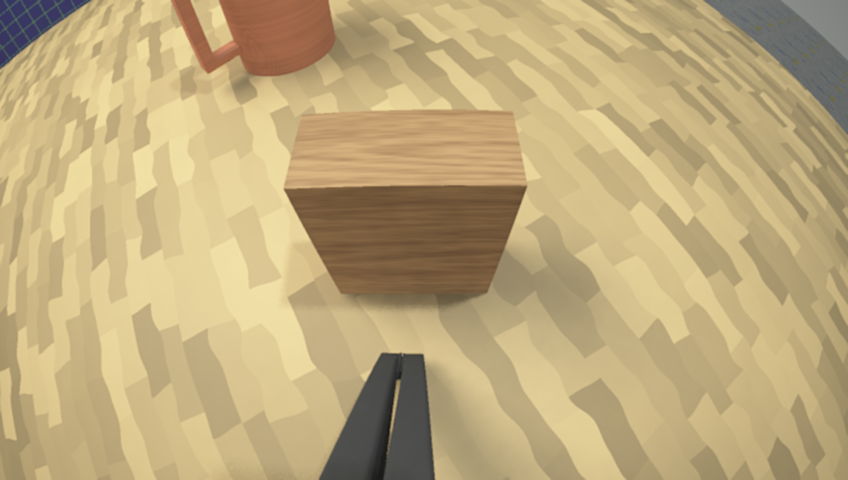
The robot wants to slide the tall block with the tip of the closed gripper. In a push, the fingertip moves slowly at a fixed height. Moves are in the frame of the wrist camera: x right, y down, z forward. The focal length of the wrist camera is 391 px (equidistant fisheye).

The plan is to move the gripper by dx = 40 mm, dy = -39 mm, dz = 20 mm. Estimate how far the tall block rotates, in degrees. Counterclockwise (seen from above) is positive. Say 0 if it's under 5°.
23
